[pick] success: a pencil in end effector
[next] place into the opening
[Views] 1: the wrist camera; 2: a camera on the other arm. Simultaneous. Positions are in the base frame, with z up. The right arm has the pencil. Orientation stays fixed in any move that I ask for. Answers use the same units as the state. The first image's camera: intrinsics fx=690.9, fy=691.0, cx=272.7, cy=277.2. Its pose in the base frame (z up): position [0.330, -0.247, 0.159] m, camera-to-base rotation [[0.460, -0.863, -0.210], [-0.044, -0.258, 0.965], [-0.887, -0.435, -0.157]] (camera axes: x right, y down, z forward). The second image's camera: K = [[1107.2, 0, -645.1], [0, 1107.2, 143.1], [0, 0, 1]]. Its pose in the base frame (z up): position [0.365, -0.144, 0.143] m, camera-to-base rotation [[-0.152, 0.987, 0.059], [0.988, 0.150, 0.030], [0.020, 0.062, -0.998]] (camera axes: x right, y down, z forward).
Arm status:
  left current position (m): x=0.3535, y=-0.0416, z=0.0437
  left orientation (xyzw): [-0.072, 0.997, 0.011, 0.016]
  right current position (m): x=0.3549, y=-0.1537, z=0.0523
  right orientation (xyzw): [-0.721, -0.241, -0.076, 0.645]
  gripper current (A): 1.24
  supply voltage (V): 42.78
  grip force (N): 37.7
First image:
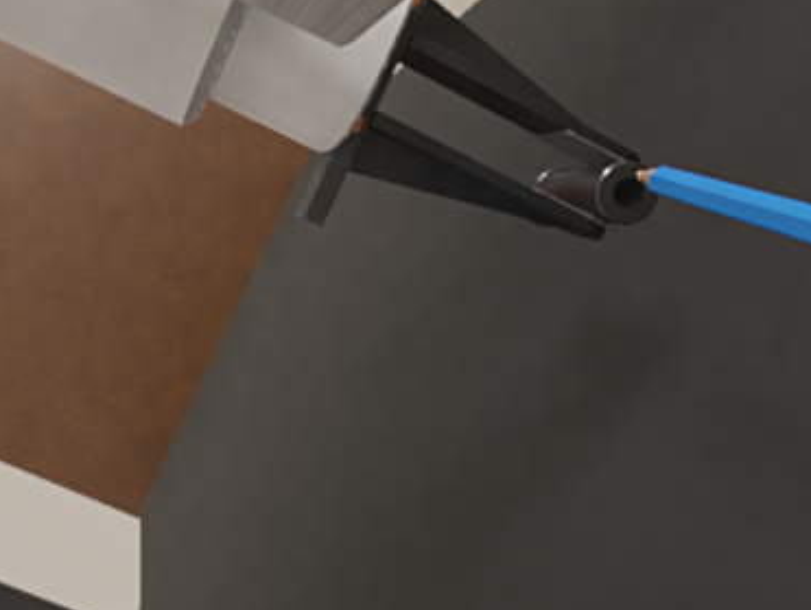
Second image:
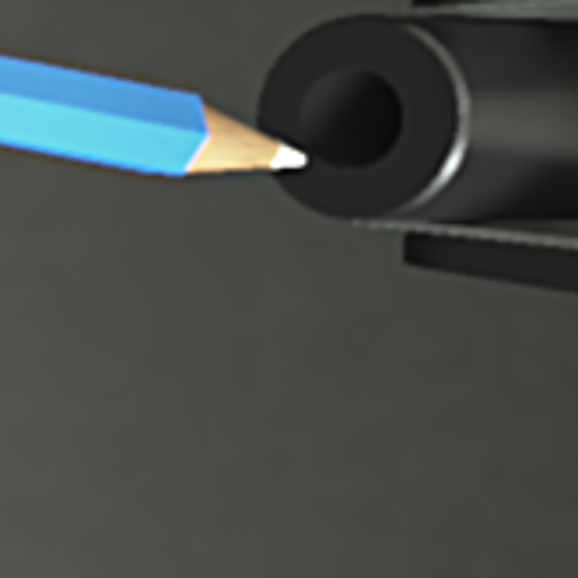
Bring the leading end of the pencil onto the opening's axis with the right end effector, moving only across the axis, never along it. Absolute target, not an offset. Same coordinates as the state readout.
x=0.3518, y=-0.1546, z=0.0480

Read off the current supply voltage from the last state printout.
42.78 V
